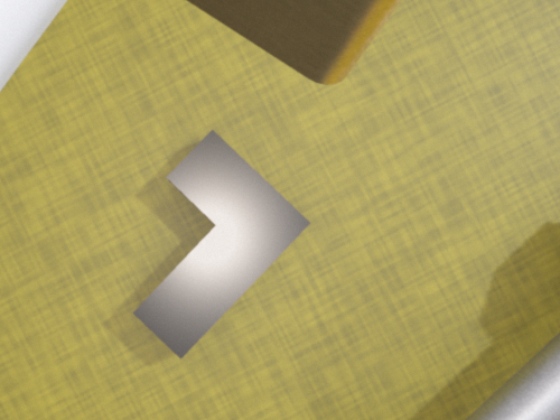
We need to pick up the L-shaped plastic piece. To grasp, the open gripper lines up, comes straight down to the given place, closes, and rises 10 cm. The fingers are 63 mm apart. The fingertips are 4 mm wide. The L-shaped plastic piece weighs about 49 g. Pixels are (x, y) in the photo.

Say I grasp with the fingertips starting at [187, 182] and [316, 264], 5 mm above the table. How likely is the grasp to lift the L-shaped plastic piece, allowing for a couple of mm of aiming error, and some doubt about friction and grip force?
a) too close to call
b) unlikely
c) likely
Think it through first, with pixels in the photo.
Way in: a finger hits the L-shaped plastic piece at [180, 180].
Answer: b
